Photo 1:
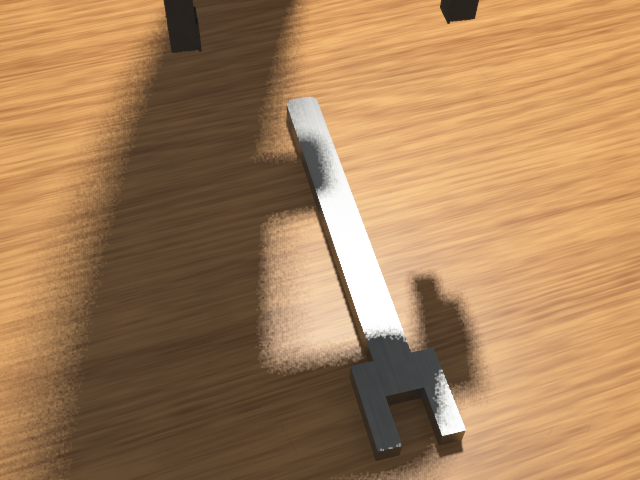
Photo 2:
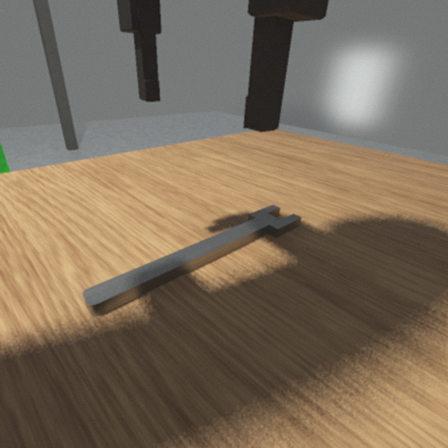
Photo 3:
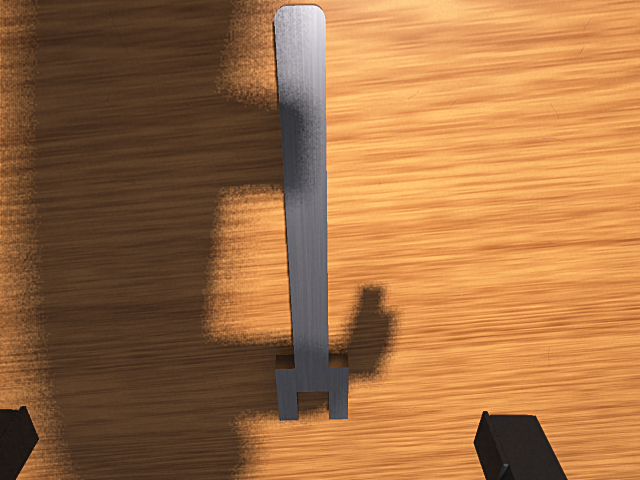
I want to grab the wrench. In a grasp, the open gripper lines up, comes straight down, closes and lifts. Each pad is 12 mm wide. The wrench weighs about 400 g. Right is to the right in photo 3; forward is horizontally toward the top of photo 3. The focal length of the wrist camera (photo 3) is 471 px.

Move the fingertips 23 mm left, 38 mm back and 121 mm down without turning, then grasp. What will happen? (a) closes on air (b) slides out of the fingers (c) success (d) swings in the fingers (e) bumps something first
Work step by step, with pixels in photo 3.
Open fingertips: [134, 269] and [345, 273]
Their height above the table: 4 mm
Way in: clear.
The fingers overlap it by 7 mm from their tips.
Width at the pads: 18 mm
Once gripped, the pads press on it head-on.
Weight: about 400 g
Center of mass: [308, 275], 1 mm horizontally from the middle of where it's gripped
The pads can hold that.
Answer: c

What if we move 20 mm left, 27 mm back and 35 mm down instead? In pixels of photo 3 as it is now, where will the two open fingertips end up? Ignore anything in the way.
[51, 387] and [371, 391]
